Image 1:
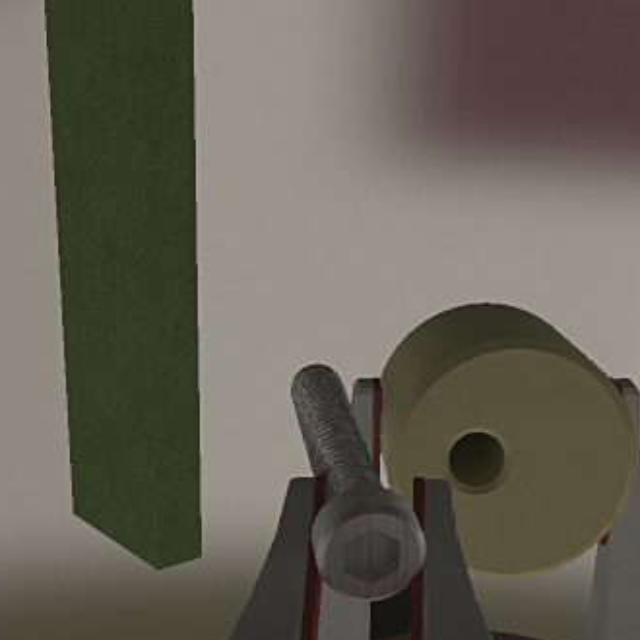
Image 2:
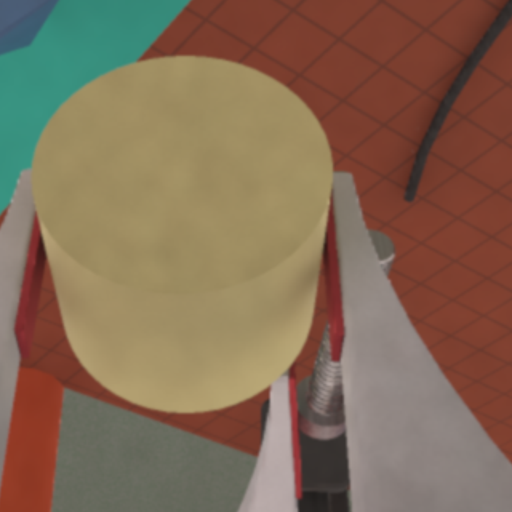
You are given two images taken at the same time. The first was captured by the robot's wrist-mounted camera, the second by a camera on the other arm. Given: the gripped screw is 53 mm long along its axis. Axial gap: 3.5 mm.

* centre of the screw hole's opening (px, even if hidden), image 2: (224, 297)
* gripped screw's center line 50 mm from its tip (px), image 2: (322, 405)
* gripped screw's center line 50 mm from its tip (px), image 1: (368, 542)
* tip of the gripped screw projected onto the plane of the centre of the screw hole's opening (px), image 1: (315, 382)
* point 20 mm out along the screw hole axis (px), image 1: (497, 501)
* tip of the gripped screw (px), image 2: (373, 245)
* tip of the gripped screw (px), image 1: (316, 387)
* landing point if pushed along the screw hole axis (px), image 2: (376, 233)
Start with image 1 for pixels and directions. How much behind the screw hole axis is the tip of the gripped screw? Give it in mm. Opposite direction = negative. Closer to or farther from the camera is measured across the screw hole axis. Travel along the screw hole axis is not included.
-19.9
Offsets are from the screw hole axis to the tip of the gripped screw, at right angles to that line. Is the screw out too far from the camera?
No
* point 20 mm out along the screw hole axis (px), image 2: (224, 355)
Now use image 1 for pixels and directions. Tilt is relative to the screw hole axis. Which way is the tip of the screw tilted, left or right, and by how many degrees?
Left, 3 degrees
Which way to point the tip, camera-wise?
Away from the camera.
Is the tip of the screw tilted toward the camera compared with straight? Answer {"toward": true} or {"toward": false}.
{"toward": true}
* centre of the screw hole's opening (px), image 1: (477, 461)
